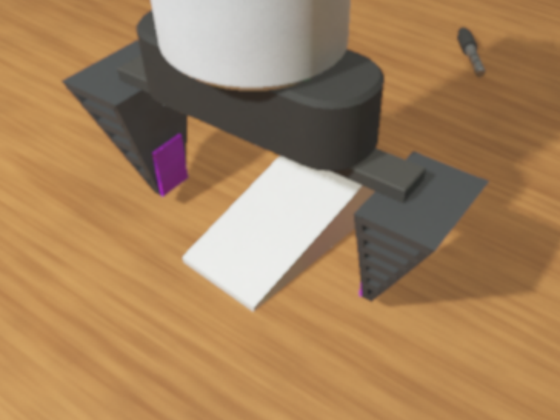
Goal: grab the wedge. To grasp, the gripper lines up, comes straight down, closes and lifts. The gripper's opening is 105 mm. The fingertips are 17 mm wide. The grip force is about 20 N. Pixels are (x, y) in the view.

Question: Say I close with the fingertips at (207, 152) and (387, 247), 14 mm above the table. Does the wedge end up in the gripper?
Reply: Yes.
